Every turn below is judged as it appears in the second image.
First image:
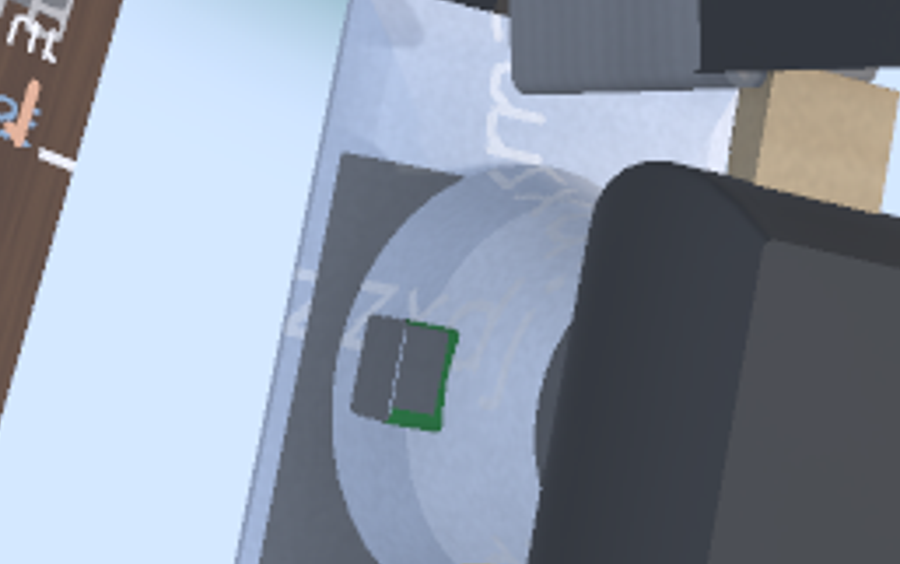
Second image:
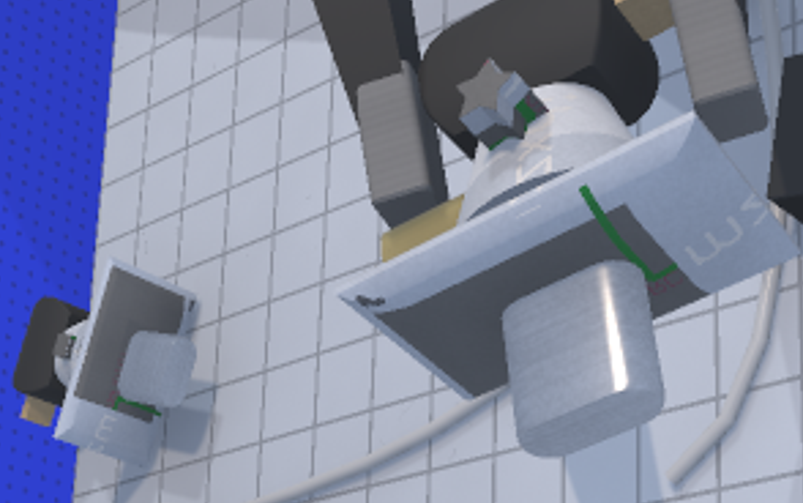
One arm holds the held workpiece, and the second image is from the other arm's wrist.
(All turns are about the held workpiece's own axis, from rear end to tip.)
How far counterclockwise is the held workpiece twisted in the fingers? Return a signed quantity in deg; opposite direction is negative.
14
